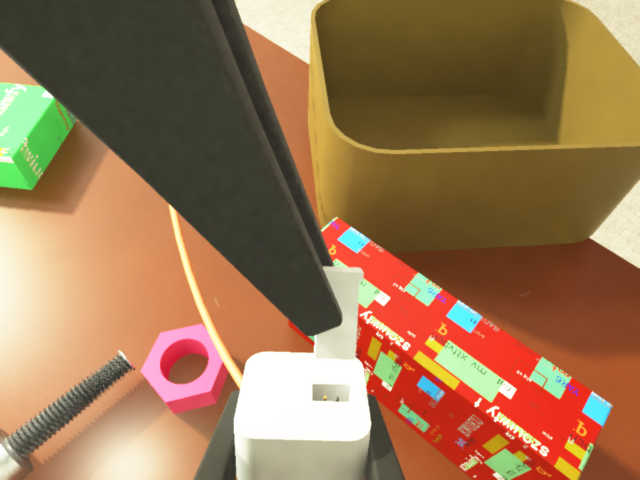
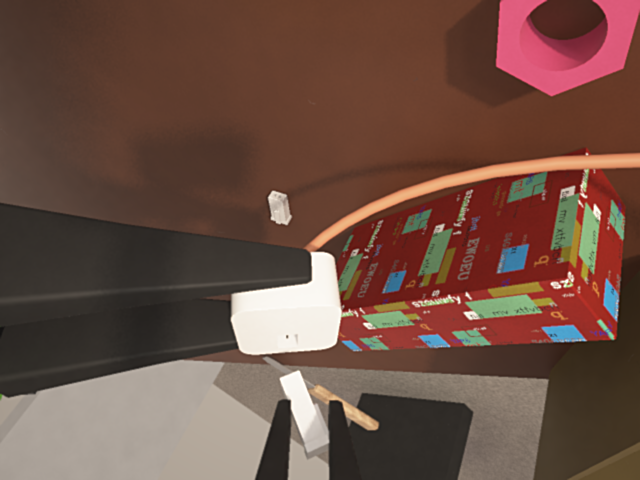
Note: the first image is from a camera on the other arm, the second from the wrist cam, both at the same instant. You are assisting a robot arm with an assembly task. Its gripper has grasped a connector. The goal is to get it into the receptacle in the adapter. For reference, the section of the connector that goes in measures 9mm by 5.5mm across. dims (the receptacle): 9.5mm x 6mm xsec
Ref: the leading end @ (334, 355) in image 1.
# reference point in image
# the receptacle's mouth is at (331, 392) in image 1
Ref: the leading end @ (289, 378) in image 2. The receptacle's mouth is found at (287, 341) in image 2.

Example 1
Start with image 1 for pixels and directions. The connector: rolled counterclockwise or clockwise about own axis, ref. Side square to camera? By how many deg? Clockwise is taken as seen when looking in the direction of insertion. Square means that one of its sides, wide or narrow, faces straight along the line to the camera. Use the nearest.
5° counterclockwise

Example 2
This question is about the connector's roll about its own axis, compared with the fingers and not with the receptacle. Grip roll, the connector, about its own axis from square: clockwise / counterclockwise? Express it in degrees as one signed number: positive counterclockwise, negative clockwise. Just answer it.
0

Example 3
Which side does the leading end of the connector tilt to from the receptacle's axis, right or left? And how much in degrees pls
1° right

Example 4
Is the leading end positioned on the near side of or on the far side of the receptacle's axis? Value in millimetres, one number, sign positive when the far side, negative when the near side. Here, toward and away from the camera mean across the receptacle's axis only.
0.0

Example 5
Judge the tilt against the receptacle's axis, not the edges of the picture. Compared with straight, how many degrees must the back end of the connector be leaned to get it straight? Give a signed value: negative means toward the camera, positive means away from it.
-18°
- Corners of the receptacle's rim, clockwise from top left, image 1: (312, 383), (350, 384), (352, 402), (311, 401)
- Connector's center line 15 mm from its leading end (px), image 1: (337, 291)
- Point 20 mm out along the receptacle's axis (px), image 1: (336, 322)
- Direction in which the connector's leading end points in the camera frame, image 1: [-0.05, 0.99, 0.11]
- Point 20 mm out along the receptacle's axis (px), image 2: (291, 412)
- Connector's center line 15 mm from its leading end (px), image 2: (310, 431)
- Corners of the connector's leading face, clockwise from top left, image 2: (279, 377), (298, 369), (299, 380), (281, 387)
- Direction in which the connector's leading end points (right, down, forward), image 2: [-0.39, -0.77, 0.50]
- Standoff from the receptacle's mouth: 11.0 mm
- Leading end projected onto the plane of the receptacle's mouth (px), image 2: (287, 341)
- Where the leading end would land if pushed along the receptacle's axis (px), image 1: (331, 392)

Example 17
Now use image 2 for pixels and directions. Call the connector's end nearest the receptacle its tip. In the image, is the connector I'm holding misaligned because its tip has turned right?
No
